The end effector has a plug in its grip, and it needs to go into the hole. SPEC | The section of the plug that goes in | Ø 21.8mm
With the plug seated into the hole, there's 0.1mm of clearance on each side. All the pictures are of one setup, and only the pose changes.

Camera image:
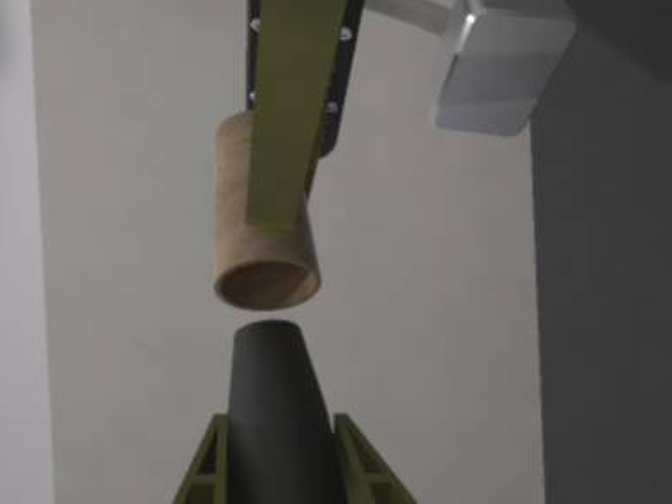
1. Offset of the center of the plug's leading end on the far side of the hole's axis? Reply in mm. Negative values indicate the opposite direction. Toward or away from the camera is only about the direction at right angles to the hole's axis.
15.6
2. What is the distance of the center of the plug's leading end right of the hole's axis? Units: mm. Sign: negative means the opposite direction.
-1.1
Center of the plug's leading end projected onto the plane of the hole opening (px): (266, 317)

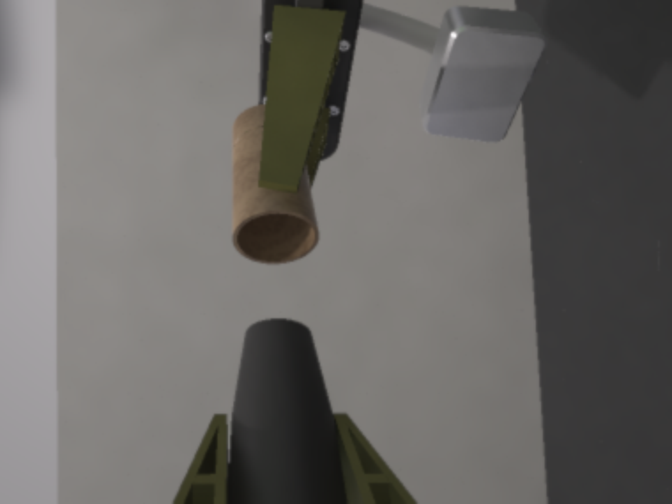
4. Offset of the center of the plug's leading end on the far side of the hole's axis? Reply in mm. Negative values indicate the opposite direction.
5.4
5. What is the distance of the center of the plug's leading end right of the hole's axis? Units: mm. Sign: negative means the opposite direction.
-1.6
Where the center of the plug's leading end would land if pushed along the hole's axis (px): (271, 250)

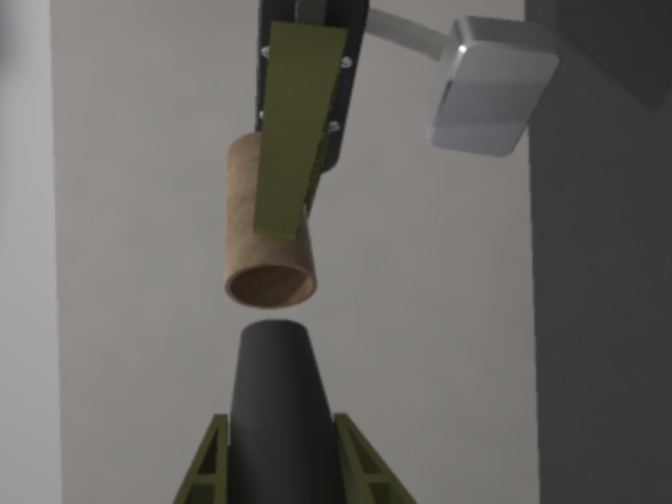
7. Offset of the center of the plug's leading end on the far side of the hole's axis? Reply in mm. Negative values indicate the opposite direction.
0.0
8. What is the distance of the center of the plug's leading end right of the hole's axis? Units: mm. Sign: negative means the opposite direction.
0.0
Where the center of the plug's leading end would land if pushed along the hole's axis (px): (271, 287)

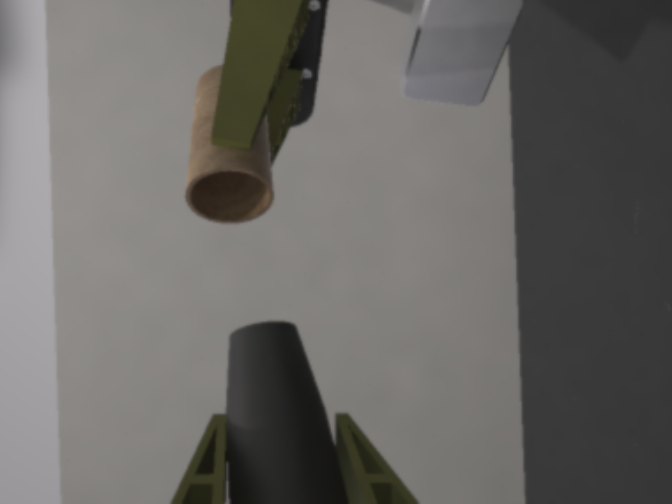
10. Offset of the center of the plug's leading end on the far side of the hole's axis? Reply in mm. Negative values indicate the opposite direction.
13.0
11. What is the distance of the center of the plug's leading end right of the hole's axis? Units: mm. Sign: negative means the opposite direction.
7.7
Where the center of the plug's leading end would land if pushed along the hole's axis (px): (257, 224)

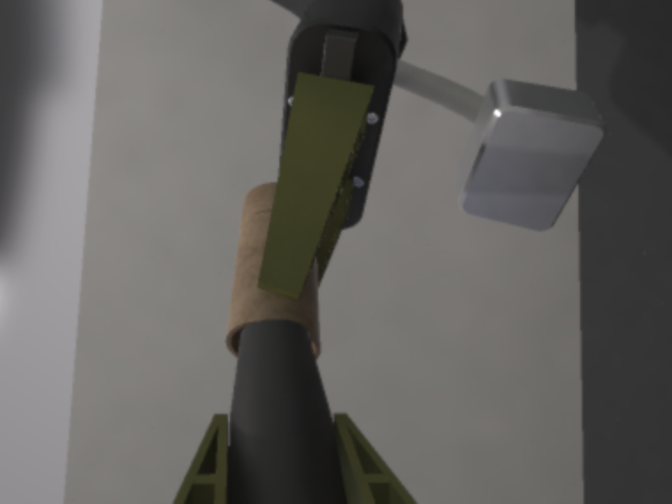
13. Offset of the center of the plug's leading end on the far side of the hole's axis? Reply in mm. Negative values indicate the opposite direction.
-9.4
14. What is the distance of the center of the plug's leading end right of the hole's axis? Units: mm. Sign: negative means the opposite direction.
0.3
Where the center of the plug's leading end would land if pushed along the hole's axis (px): (274, 327)

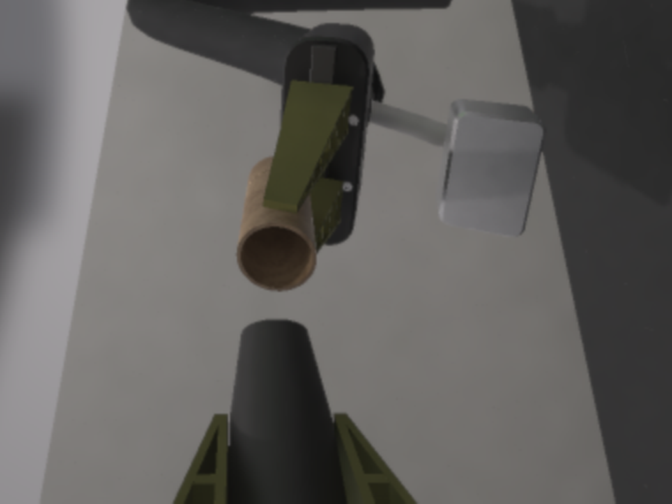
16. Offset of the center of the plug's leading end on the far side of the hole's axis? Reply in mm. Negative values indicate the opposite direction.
-0.1
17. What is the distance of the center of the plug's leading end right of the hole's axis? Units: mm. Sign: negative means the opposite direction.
0.1
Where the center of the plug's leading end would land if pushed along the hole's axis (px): (276, 257)

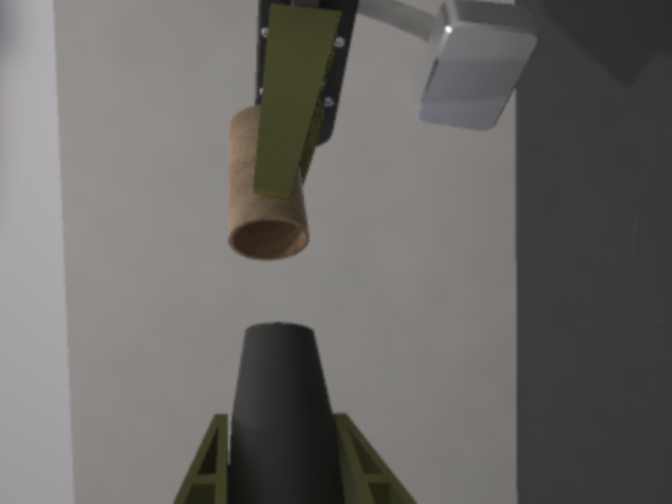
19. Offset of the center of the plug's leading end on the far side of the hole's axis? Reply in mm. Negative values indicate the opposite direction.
-8.6
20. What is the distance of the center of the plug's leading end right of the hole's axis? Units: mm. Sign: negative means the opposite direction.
1.0
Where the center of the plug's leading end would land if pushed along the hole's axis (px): (271, 224)

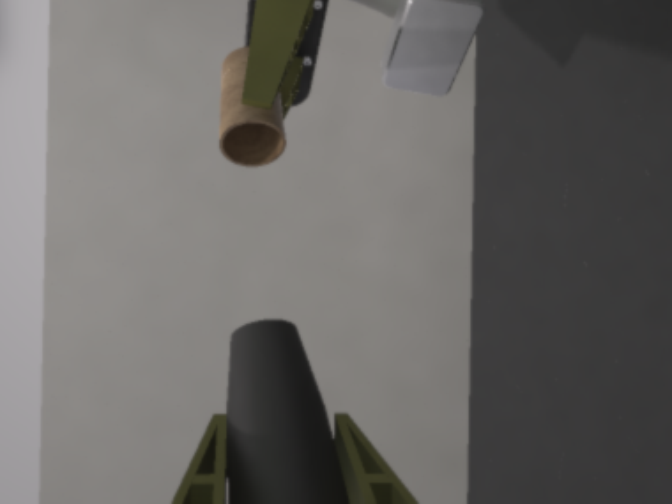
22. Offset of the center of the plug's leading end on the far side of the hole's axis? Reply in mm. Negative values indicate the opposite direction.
-2.7
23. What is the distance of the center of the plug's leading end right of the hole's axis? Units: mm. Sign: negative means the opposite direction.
0.5
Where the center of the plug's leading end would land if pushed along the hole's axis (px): (253, 139)
